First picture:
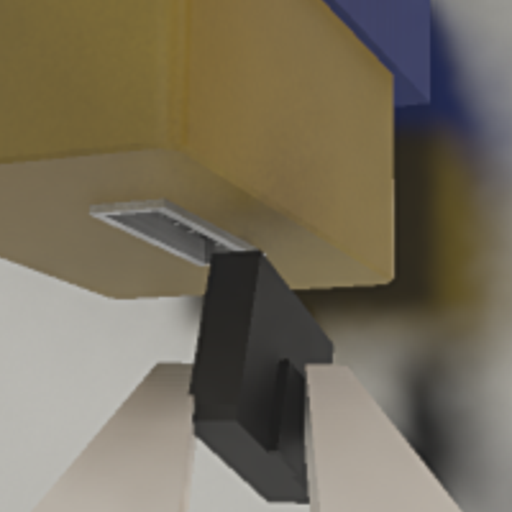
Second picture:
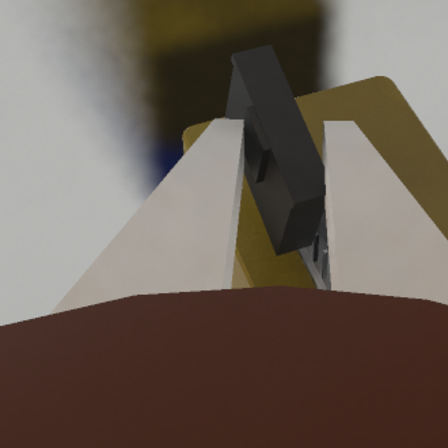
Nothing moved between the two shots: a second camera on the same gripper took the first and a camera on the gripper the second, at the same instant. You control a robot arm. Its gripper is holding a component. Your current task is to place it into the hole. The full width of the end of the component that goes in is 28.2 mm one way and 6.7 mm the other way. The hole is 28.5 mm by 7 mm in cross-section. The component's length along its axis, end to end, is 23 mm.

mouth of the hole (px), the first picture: x=183, y=239
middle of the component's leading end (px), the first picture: x=276, y=299
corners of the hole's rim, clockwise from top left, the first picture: x=104, y=215, x=159, y=211, x=253, y=260, x=204, y=263
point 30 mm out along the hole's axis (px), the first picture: x=177, y=484
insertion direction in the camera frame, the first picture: [0.01, -0.98, 0.21]
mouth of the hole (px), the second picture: x=330, y=254
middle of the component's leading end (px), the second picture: x=266, y=183
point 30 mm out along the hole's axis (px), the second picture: x=338, y=137
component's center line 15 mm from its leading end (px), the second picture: x=276, y=143
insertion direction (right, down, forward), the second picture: [-0.02, 0.76, 0.65]
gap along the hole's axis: 0.52 cm
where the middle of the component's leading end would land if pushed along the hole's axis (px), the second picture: x=266, y=201
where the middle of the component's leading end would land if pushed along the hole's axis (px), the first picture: x=277, y=260

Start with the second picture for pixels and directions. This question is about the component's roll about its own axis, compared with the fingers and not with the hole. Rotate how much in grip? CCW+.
-22°

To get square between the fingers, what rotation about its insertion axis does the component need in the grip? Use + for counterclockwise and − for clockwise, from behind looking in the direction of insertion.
-22°

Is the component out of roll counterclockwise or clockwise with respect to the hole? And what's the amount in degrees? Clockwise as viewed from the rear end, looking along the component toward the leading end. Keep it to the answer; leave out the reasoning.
0 degrees

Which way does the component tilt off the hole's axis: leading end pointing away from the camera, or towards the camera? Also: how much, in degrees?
14 degrees away

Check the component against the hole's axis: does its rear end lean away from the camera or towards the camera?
towards

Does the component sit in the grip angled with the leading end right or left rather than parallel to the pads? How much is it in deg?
7 degrees left

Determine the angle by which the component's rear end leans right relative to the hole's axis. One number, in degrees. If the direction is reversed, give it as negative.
7

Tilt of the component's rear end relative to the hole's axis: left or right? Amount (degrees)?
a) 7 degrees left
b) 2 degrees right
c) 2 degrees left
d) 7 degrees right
d

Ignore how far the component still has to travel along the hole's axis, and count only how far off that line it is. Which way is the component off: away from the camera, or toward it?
away

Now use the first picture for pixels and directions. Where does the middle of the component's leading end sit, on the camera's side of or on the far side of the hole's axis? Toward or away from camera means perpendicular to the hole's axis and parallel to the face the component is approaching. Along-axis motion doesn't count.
far side
